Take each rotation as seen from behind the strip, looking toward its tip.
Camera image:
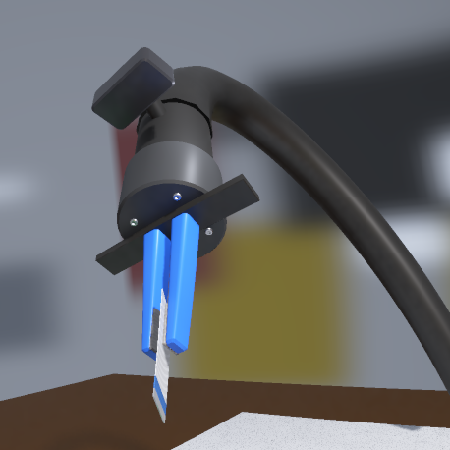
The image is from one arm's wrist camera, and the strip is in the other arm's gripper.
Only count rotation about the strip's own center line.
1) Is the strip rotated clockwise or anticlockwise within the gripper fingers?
anticlockwise
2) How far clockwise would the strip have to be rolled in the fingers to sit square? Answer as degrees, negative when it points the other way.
28
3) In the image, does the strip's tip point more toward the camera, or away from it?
toward
